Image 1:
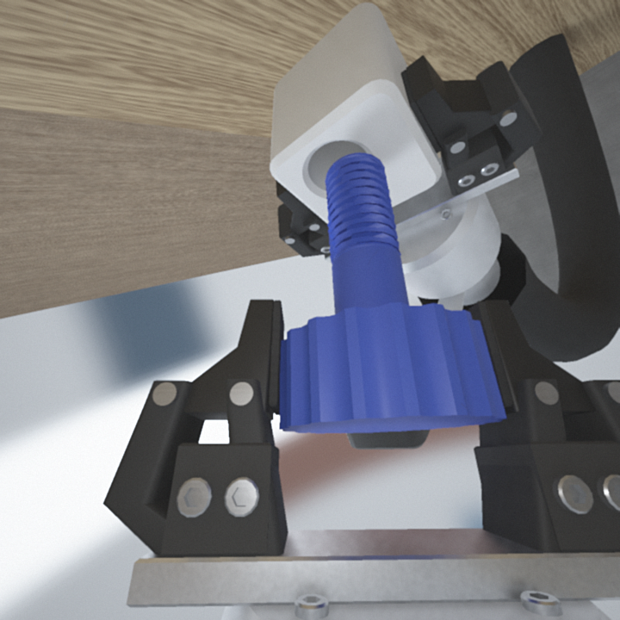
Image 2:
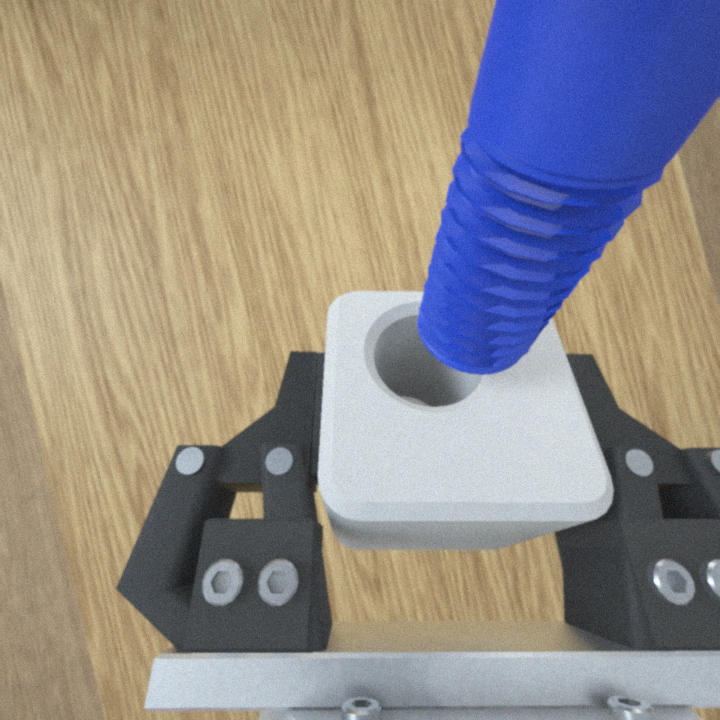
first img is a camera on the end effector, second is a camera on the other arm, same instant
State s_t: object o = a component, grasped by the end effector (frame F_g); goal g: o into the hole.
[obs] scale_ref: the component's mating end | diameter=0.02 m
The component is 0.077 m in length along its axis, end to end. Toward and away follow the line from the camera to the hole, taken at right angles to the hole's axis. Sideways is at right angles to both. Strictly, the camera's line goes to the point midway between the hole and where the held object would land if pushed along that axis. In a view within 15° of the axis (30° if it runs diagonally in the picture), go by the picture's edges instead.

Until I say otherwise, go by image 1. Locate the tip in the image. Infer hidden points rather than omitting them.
[354, 176]

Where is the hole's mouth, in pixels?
[338, 172]

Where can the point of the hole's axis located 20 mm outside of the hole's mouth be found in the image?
[342, 217]

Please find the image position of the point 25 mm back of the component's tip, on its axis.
[362, 239]

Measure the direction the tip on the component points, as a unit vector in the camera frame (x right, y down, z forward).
[-0.03, -0.91, 0.41]

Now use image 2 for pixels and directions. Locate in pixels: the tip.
[471, 329]

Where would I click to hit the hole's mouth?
[430, 351]

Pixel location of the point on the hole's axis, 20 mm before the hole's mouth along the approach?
[454, 274]

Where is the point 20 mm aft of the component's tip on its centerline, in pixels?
[514, 237]

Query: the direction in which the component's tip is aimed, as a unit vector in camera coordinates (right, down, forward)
[-0.02, 0.52, 0.85]

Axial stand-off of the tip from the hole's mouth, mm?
6.7 mm

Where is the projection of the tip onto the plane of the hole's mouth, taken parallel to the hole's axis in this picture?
[461, 350]

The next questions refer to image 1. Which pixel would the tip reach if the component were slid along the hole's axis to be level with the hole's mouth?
[353, 162]

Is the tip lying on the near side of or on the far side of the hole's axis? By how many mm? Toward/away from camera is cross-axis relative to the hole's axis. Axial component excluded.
3.2 mm to the near side

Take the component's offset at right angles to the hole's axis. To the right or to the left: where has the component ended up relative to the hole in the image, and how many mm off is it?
To the right, 5.2 mm

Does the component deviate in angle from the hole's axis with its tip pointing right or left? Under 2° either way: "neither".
neither

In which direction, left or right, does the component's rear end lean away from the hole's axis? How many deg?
1° right

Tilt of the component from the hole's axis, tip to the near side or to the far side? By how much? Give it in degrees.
1° to the near side

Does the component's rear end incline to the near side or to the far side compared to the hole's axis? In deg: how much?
1° to the far side

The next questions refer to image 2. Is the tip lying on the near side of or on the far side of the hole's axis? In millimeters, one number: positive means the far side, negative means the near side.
2.7

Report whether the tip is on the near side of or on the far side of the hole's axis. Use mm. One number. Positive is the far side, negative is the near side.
2.7

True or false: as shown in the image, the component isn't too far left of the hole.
True

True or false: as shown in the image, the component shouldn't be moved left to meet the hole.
False
